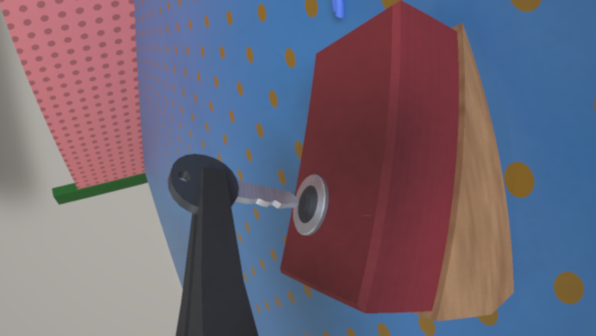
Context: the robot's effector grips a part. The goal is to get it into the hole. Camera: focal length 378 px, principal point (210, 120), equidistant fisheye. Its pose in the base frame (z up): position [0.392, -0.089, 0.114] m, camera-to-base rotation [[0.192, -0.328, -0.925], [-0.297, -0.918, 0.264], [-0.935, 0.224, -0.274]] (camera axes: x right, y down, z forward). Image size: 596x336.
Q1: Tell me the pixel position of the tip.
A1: (296, 203)

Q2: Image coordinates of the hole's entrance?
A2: (307, 204)

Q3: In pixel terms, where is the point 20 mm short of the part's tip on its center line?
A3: (242, 192)

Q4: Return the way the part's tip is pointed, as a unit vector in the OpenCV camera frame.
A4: [0.95, 0.24, 0.20]

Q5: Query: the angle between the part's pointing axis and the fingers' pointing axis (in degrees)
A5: 90.0

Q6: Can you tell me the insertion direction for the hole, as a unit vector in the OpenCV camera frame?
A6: [0.95, 0.24, 0.20]

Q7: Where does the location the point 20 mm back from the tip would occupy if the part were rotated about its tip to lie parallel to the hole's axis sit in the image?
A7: (242, 192)

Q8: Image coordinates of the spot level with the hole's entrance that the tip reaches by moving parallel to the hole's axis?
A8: (302, 204)

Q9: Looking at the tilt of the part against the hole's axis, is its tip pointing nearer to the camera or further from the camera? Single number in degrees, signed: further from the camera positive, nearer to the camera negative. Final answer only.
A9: 0.0

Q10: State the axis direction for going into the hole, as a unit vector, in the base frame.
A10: [-0.08, -0.45, -0.89]

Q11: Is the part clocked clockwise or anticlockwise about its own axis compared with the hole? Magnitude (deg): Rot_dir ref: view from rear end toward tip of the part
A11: 39.8° anticlockwise

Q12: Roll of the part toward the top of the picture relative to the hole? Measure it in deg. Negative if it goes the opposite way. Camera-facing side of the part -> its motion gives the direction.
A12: 39.8

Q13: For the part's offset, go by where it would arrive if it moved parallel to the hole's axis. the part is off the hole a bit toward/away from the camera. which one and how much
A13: away, 4 mm

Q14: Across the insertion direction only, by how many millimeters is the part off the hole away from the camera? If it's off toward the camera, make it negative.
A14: +4 mm

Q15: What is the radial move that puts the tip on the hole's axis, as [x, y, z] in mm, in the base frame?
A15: [3.9, -0.6, -0.1]

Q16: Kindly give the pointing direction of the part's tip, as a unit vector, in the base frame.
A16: [-0.08, -0.45, -0.89]

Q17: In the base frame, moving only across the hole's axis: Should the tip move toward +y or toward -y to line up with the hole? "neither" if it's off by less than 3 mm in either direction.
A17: neither

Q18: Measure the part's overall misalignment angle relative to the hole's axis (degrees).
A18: 0.0
